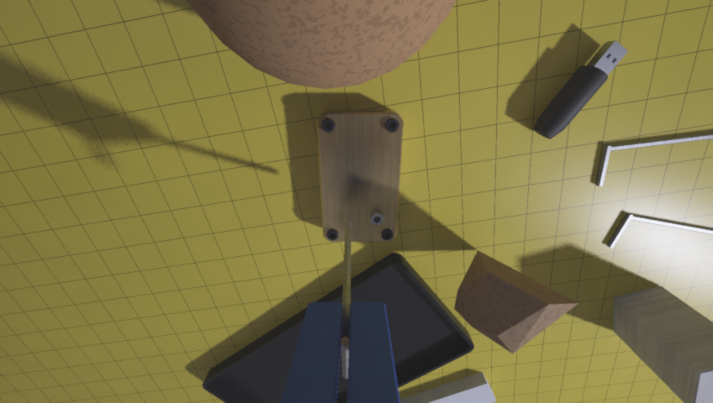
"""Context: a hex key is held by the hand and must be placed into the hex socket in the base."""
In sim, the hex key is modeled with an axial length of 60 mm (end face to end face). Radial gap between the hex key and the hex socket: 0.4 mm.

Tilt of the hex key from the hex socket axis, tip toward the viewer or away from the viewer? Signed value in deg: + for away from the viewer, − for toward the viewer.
-12
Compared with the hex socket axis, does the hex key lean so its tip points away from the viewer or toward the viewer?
Toward
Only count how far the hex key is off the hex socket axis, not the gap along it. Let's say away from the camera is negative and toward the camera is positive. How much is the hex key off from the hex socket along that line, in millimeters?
+3.7 mm
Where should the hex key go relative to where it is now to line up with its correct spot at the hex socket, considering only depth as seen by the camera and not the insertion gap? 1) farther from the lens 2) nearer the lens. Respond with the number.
1
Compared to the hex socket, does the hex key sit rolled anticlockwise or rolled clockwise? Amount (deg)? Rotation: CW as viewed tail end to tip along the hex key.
Can't tell exactly from this view: somewhere between 17° clockwise and 24° anticlockwise. I'd look again from closer, or from another side.
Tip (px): x=348, y=223
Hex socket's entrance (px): x=377, y=219
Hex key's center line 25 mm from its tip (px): x=347, y=263
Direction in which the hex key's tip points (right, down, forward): [-0.01, -0.58, 0.81]
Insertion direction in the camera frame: [-0.01, -0.40, 0.92]
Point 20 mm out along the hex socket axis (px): x=380, y=240
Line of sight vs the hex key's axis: 41°
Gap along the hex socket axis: 9.2 mm
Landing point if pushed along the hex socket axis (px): x=348, y=214
